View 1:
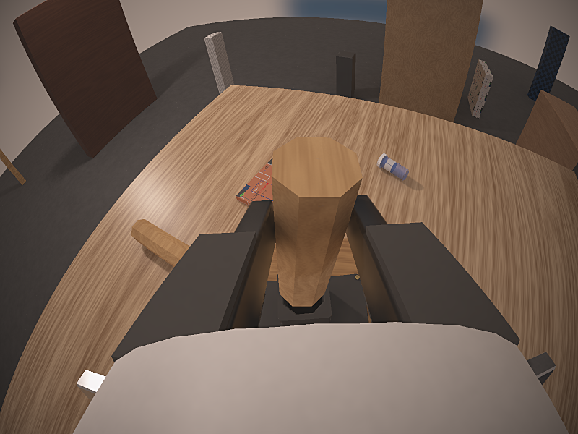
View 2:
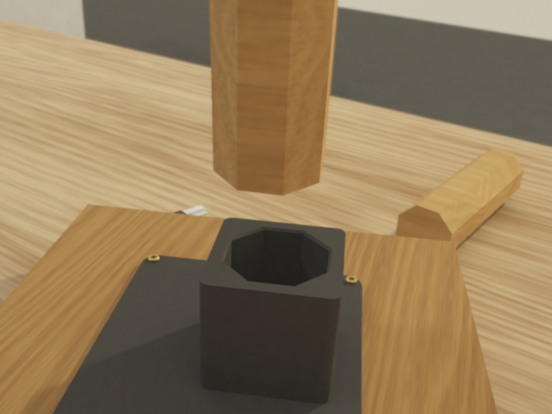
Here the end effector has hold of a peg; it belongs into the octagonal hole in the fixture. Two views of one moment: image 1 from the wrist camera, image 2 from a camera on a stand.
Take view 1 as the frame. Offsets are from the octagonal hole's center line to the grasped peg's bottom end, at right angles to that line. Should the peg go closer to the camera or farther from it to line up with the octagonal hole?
Farther
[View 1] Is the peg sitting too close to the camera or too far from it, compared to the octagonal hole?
Too close
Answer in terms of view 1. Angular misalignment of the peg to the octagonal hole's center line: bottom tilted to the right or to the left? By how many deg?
Left, 6 degrees
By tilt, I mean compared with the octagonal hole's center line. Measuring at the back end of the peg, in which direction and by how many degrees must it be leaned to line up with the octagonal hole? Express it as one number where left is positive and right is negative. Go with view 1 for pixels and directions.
+6°
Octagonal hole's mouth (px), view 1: (303, 294)
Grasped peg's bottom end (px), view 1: (301, 285)
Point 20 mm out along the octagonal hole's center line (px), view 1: (302, 287)
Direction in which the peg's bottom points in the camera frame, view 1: [-0.01, 0.59, 0.81]
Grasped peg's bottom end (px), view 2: (269, 165)
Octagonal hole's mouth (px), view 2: (277, 254)
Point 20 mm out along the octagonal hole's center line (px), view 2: (280, 207)
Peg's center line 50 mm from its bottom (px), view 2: (274, 25)
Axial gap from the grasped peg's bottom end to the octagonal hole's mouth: 36.0 mm
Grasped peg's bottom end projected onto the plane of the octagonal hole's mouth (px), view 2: (265, 253)
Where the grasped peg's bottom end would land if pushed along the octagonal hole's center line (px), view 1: (304, 299)
